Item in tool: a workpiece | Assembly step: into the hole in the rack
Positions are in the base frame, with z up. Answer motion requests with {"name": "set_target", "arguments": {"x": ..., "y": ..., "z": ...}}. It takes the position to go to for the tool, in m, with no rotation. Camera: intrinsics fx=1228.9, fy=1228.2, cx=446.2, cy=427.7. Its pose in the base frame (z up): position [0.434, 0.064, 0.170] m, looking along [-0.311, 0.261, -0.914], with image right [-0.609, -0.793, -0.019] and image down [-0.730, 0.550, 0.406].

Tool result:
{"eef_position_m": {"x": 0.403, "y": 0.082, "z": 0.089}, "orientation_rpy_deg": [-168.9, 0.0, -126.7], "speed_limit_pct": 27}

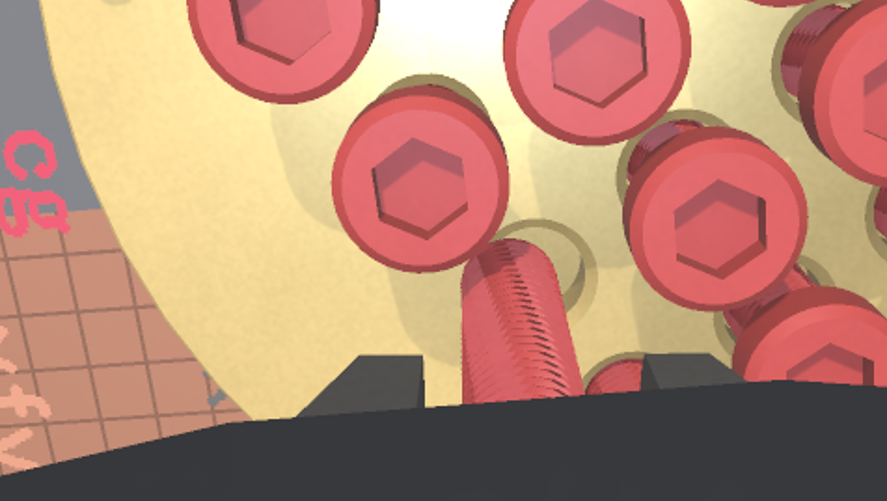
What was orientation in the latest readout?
[-168.9, 0.0, -126.7]
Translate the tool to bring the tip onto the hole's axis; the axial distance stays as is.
{"name": "set_target", "arguments": {"x": 0.400, "y": 0.081, "z": 0.089}}
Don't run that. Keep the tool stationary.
{"name": "set_target", "arguments": {"x": 0.403, "y": 0.082, "z": 0.089}}
